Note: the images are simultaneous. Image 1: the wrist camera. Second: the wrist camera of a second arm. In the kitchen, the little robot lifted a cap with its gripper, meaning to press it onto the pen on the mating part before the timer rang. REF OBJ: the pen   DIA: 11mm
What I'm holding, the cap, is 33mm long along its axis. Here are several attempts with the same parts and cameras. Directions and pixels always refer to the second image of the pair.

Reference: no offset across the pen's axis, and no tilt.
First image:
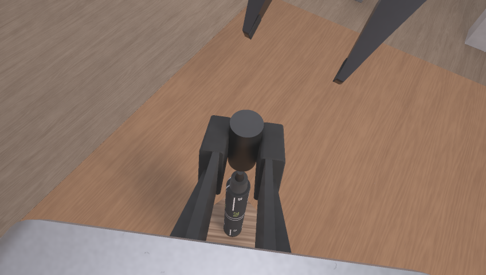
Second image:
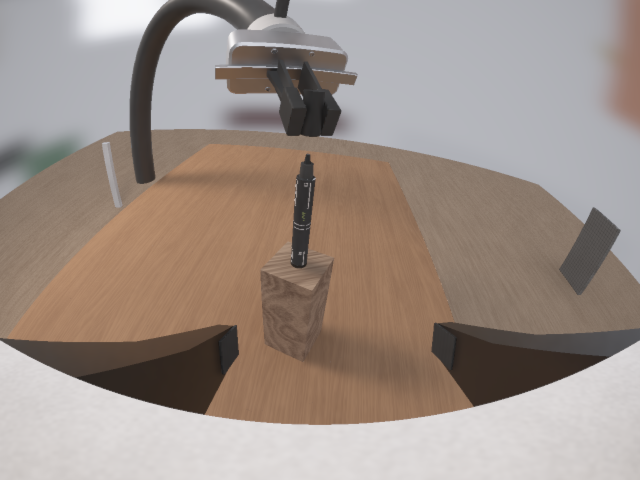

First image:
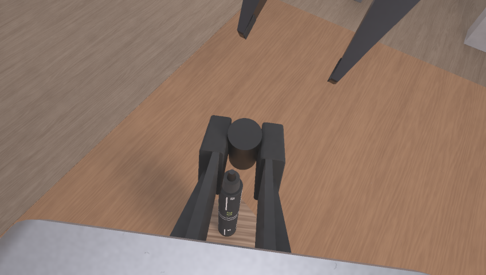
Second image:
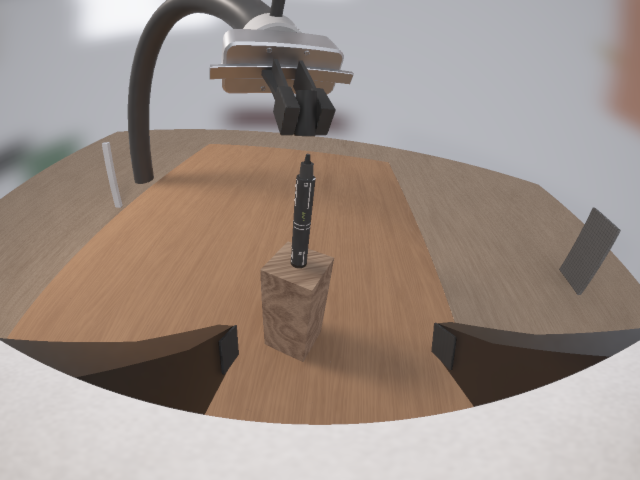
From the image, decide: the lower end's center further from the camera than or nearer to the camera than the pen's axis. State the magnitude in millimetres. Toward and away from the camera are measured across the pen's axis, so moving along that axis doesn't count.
4 mm nearer
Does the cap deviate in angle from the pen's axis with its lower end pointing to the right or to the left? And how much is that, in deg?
3° right
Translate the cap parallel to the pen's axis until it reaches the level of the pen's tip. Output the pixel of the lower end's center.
(303, 155)

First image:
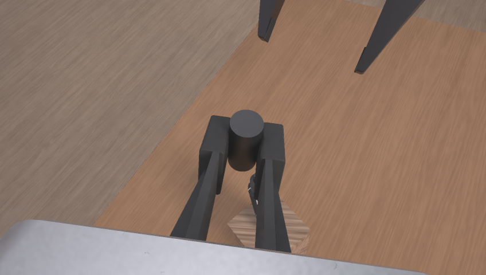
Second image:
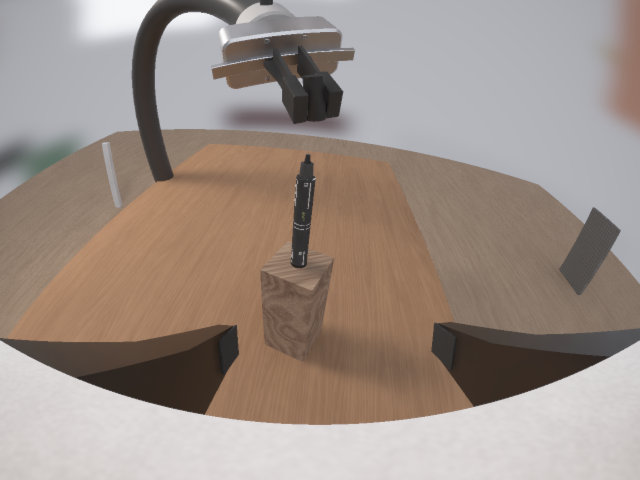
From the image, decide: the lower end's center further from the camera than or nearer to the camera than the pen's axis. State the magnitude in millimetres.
5 mm further
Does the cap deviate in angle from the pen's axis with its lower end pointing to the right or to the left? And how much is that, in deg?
10° right
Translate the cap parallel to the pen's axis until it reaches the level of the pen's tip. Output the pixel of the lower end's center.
(312, 152)

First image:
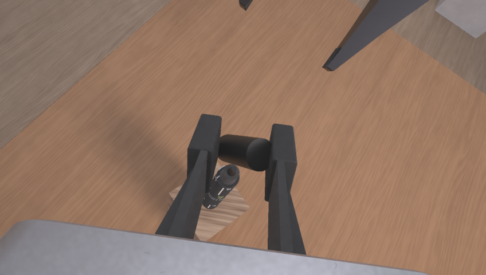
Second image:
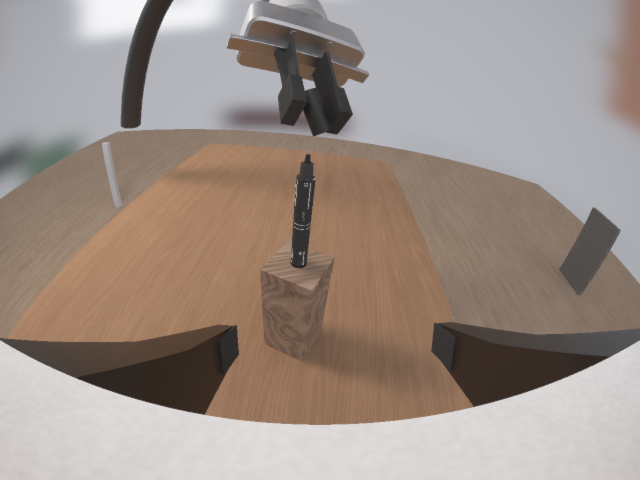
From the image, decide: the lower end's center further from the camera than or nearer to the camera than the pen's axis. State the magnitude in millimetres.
2 mm nearer
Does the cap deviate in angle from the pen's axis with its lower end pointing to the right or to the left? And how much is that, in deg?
27° right
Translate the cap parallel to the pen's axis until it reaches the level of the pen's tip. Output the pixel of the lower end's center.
(320, 156)

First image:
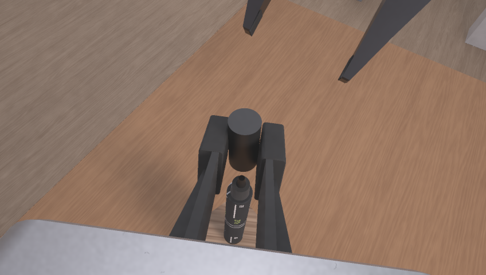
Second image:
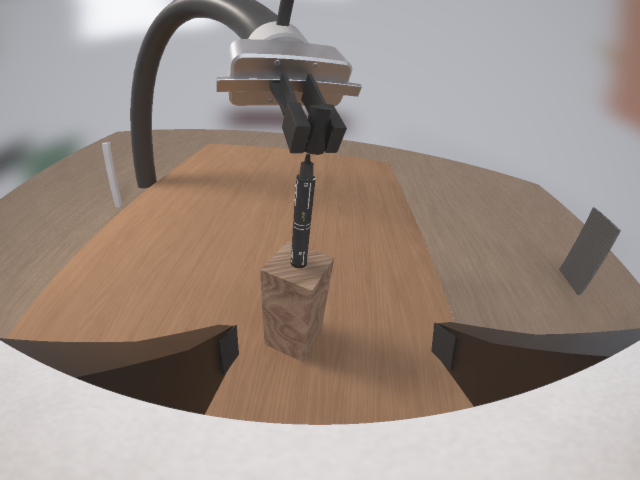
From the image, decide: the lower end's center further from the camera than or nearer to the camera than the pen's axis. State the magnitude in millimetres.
7 mm nearer
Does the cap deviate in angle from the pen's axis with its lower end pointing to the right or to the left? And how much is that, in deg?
3° left
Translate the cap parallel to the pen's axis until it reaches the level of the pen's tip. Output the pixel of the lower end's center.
(312, 157)
